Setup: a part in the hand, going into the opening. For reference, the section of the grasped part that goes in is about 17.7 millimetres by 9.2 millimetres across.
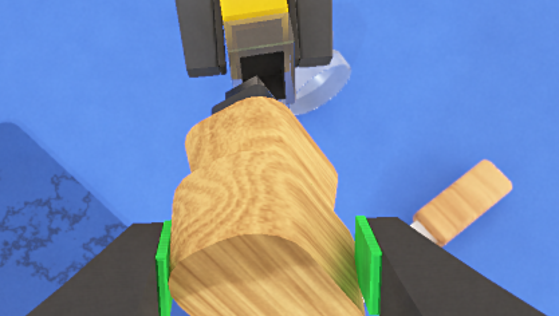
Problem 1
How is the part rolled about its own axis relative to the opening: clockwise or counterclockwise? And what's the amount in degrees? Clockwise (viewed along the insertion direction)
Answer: counterclockwise, 27°

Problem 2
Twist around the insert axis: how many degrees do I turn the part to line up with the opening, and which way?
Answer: 27°, clockwise

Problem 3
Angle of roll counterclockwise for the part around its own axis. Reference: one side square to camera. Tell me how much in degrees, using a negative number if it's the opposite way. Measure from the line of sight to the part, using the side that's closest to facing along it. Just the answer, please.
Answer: +29

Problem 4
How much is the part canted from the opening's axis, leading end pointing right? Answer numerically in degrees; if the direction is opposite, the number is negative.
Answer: +4

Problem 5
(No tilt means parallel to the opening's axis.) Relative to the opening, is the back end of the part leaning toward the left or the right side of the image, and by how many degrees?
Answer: Toward the left side, 4 degrees

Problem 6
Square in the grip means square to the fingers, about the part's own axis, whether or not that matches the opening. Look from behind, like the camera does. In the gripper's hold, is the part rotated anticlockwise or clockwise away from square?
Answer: It's rotated anticlockwise by 32 degrees.

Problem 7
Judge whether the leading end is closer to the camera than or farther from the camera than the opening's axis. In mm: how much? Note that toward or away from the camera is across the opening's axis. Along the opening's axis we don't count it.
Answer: closer, 6 mm

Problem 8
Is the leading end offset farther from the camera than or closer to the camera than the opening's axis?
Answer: closer

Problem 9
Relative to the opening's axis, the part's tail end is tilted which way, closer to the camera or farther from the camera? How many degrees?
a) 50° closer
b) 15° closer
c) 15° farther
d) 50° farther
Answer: b

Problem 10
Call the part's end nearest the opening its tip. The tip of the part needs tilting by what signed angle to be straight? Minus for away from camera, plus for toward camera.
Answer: +15°
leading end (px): (259, 106)
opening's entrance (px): (263, 79)
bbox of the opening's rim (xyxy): [239, 50, 286, 104]
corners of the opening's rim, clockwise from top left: (239, 57), (283, 50), (286, 98), (245, 104)
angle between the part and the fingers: 27°
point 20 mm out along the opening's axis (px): (274, 140)
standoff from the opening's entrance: 13 mm
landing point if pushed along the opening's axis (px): (253, 66)
